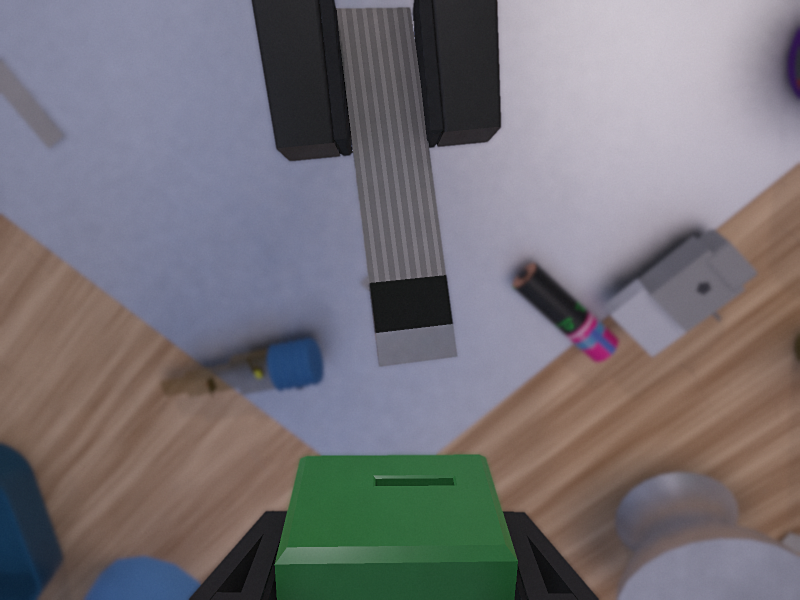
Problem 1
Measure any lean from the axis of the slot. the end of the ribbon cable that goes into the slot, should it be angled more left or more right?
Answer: left

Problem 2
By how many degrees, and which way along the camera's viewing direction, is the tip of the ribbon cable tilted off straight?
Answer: 22° toward the camera

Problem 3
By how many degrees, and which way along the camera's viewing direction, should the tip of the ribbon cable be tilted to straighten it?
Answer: 22° away from the camera

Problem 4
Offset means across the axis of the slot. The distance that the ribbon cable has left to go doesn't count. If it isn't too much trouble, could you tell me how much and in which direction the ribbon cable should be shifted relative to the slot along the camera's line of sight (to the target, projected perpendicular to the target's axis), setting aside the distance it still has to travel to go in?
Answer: 1 mm away from the camera

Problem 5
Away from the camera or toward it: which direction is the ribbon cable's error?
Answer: Toward the camera.

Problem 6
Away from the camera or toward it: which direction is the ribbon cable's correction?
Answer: Away from the camera.
